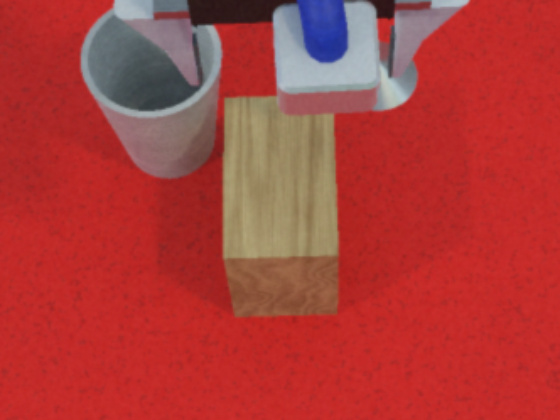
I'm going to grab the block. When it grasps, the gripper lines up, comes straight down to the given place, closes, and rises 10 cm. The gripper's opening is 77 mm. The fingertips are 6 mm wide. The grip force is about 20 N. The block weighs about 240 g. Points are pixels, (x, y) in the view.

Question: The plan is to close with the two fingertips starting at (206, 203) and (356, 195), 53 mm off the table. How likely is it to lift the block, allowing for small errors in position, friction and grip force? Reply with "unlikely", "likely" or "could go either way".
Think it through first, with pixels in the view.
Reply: Way in: clear.
The fingers overlap it by 28 mm from their tips.
Width at the pads: 55 mm
Once gripped, the pads press on it head-on.
Weight: about 240 g
Center of mass: (282, 209), 1 mm horizontally from the middle of where it's gripped
The pads can hold that.
Answer: likely
